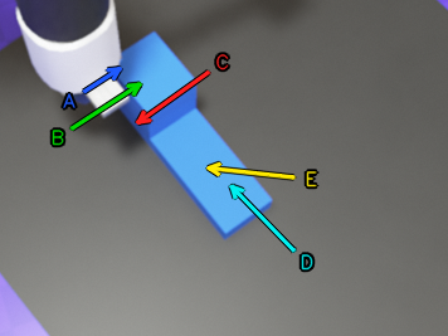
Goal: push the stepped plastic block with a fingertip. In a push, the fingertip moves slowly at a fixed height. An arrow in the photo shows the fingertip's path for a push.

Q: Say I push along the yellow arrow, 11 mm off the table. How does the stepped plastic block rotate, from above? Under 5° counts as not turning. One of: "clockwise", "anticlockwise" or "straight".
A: clockwise

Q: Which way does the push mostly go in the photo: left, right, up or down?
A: left

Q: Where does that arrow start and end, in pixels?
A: From (293, 177) to (208, 168)
